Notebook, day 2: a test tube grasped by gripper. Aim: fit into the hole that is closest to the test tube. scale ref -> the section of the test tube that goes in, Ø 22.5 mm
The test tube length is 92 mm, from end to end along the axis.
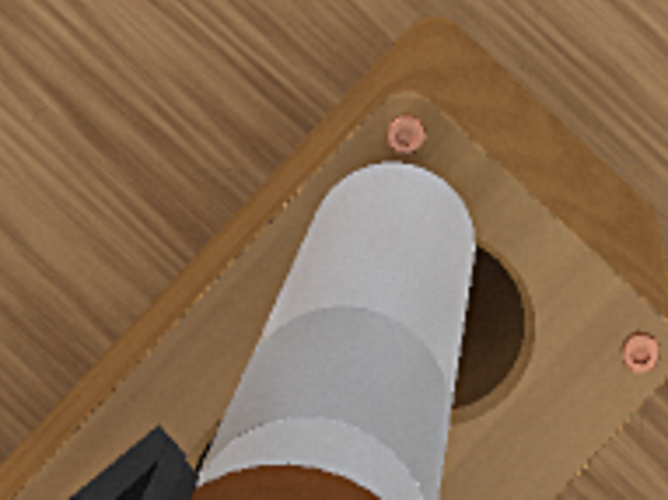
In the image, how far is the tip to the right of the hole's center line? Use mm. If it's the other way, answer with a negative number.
-8.5

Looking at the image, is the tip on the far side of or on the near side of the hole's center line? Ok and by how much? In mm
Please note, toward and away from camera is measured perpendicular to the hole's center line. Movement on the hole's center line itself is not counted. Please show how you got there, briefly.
Tip at (393, 242), hole at (437, 328)
Gap along the axis ≈ 1.2 mm
Pushed straight in, it lands at (394, 239)
Its miss has a component of 77.5 px to the near side
Scale that way ≈ 7.29 px/mm
Offset = 77.5 / 7.29 = 10.6 mm
Final answer: 10.6 mm to the near side

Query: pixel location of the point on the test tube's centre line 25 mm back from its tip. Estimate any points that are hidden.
(368, 325)

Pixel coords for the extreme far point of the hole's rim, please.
(416, 414)

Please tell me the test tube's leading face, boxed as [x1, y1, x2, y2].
[319, 168, 466, 316]

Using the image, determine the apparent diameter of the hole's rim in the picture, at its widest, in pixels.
176

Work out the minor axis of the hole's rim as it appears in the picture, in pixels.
174

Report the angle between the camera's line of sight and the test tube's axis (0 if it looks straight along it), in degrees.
22

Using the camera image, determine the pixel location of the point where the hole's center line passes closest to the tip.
(436, 332)
